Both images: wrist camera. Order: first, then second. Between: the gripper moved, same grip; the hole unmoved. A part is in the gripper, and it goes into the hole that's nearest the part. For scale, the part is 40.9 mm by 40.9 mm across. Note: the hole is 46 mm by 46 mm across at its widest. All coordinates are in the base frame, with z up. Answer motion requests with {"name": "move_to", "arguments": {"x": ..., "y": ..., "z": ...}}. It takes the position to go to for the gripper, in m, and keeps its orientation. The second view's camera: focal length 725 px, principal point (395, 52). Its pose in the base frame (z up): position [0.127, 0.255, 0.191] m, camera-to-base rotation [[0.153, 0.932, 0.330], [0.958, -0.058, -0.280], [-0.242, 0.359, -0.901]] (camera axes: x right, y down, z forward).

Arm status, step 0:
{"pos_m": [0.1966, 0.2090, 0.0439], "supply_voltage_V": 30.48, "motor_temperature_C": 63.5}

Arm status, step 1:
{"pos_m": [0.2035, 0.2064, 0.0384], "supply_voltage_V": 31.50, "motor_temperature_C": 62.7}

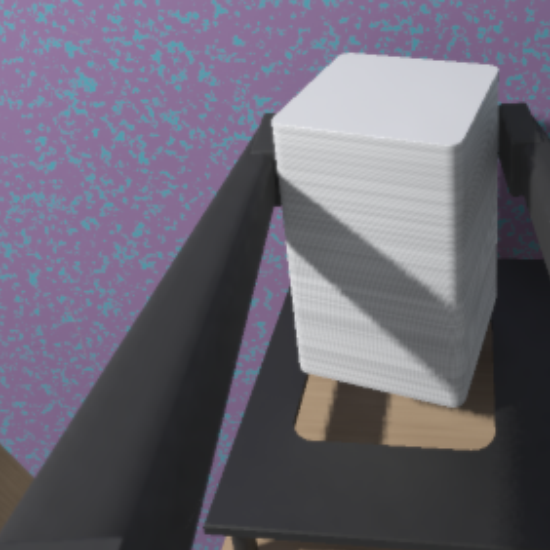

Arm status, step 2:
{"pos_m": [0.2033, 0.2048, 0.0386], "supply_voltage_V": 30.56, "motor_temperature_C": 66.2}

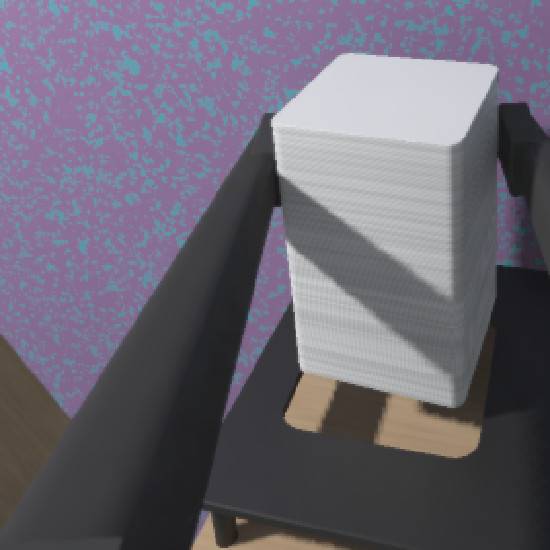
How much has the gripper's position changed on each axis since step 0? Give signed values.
[0.0067, -0.0042, -0.0053]
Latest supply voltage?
30.56 V
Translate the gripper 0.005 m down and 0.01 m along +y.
{"name": "move_to", "arguments": {"x": 0.2033, "y": 0.2148, "z": 0.0336}}
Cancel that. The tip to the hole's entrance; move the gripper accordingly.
{"name": "move_to", "arguments": {"x": 0.2089, "y": 0.2038, "z": 0.0453}}
